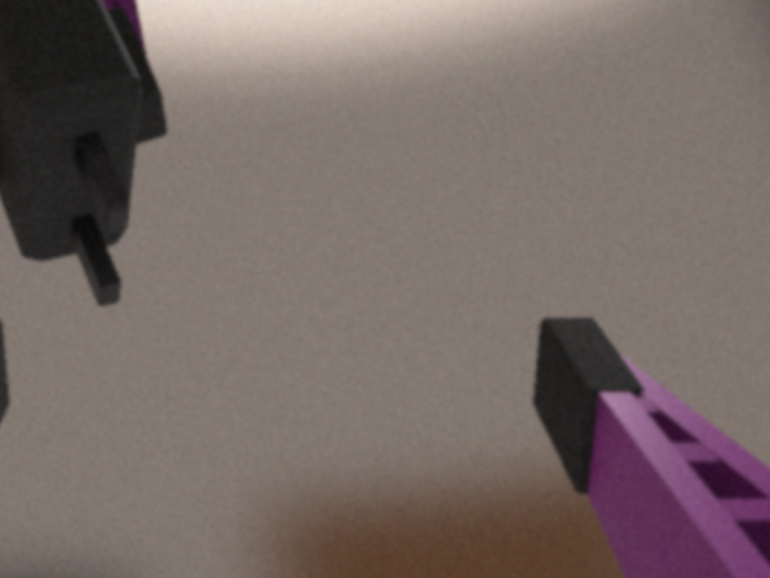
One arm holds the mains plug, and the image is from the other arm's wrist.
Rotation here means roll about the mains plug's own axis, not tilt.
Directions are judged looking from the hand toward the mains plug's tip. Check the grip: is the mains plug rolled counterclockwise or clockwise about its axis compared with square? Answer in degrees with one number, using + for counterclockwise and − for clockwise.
12
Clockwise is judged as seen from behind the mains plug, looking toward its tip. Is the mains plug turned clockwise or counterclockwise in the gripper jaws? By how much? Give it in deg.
12° counterclockwise
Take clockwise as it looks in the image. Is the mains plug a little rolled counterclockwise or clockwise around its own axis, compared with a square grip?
clockwise
